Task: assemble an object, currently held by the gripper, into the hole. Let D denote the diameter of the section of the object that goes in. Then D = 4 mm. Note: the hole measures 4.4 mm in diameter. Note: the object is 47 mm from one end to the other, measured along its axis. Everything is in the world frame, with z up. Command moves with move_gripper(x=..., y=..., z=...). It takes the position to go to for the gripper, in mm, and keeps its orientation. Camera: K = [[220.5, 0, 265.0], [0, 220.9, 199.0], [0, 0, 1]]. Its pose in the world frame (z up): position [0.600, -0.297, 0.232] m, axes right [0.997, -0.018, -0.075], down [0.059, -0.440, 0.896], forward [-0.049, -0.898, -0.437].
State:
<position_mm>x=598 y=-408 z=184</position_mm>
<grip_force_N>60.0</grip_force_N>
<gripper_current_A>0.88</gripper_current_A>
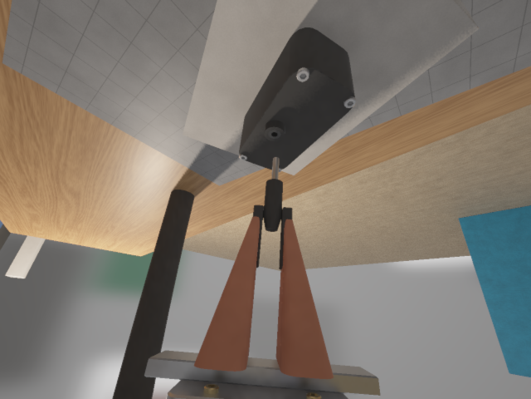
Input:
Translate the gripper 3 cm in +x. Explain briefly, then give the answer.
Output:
Now at x=598 y=-408 z=184
Move by x=30 y=0 z=0
x: 598 + 30 = 628
y: -408 + 0 = -408
z: 184 + 0 = 184
Answer: move_gripper(x=628, y=-408, z=184)
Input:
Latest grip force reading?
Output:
60.0 N
